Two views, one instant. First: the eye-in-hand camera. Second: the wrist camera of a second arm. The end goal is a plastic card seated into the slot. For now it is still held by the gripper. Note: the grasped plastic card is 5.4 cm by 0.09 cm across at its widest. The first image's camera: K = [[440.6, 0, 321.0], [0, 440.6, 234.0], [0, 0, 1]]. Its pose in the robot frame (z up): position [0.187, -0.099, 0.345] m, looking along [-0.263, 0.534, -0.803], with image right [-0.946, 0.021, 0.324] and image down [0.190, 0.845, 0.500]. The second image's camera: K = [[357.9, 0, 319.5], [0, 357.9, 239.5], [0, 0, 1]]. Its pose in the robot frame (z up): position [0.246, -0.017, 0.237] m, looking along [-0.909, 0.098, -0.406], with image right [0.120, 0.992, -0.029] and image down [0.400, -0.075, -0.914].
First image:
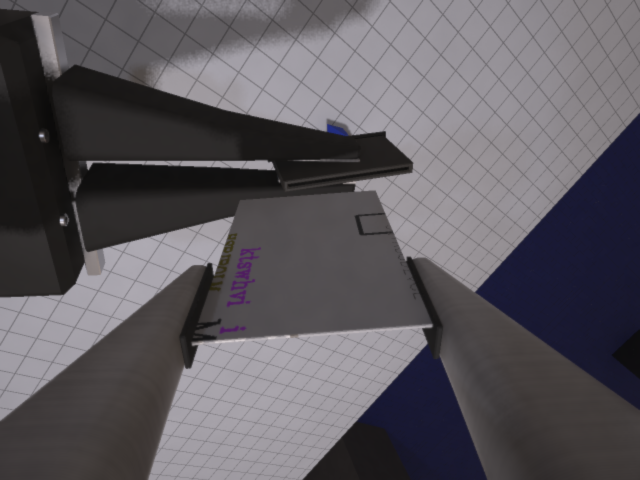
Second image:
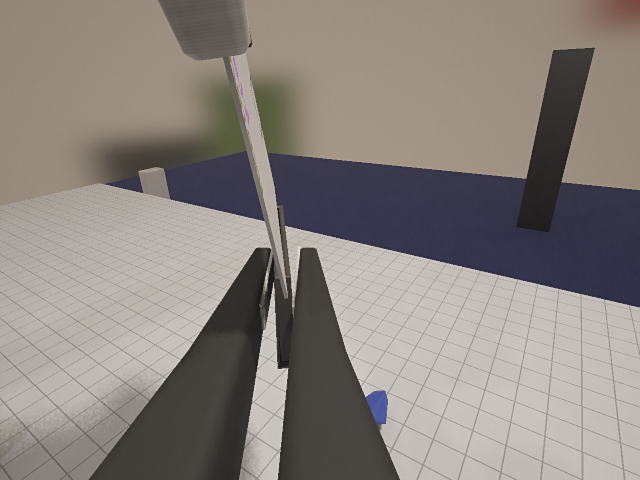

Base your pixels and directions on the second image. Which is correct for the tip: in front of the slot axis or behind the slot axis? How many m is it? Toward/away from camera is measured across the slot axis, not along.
in front, 0.022 m
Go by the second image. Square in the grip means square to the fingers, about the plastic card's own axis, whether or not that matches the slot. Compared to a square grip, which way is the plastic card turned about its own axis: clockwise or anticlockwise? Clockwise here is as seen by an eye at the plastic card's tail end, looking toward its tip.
anticlockwise
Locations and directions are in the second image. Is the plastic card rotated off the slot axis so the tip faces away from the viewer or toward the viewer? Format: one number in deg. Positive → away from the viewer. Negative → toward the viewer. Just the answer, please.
+12
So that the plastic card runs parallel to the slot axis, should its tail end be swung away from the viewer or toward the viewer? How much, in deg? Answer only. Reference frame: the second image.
away, 12 degrees
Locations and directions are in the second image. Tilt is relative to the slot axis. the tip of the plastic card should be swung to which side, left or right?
left
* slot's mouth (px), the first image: (350, 177)
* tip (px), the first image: (307, 196)
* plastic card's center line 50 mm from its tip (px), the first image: (309, 257)
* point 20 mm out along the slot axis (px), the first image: (366, 198)
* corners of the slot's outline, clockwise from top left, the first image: (290, 184), (407, 167), (407, 170), (290, 187)
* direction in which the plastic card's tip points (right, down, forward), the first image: [-0.04, -0.44, 0.90]
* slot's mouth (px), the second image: (279, 234)
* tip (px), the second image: (278, 232)
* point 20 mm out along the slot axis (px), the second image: (275, 183)
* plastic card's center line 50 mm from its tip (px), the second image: (238, 57)
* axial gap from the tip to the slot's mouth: 0.011 m
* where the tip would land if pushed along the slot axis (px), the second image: (280, 264)
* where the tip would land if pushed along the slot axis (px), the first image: (301, 183)
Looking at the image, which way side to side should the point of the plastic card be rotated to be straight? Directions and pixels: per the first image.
Left
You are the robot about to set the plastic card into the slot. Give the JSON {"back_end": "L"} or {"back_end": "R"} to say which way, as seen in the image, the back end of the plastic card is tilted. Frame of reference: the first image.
{"back_end": "L"}
